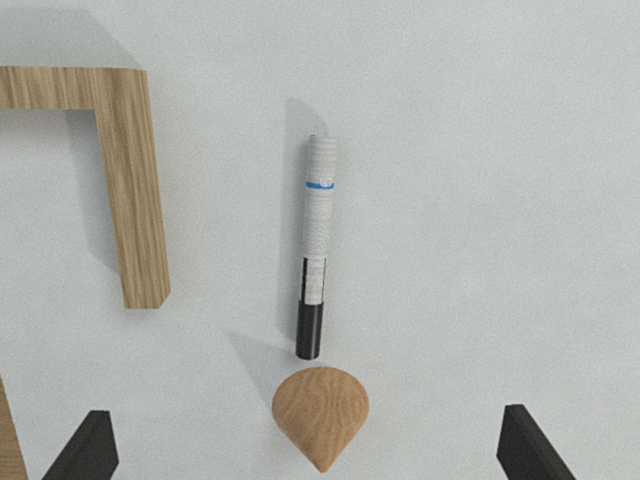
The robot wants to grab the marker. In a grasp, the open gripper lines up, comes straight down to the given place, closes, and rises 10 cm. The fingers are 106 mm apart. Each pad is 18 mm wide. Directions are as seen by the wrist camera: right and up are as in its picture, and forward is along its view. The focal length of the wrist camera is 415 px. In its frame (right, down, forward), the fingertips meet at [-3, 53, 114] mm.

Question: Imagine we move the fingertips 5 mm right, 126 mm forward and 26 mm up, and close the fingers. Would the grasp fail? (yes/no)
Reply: yes

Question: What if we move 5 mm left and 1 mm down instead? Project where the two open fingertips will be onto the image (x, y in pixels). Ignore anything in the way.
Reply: [97, 439] and [482, 433]

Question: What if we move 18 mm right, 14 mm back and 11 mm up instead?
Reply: [161, 417] and [597, 410]

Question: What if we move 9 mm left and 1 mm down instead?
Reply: [82, 440] and [468, 434]
